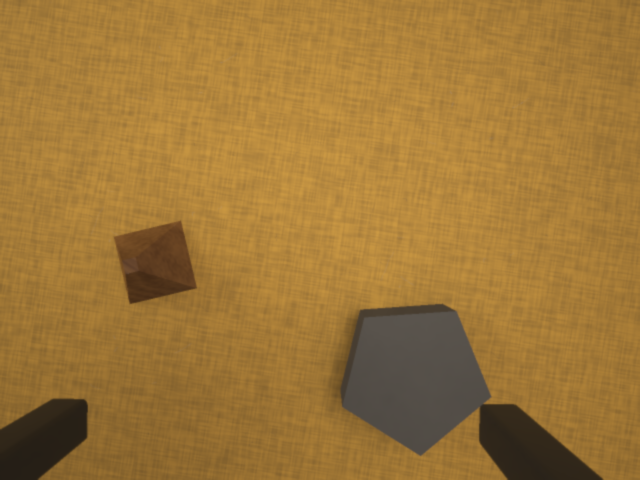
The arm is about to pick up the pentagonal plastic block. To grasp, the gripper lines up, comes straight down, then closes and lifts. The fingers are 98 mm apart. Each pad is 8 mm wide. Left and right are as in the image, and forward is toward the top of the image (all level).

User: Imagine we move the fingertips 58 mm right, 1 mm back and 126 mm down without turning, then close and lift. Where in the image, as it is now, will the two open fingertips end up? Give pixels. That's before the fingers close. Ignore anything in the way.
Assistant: (320, 321) and (493, 323)

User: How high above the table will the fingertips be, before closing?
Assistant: 15 mm

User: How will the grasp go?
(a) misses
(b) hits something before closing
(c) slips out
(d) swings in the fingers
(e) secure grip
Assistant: e
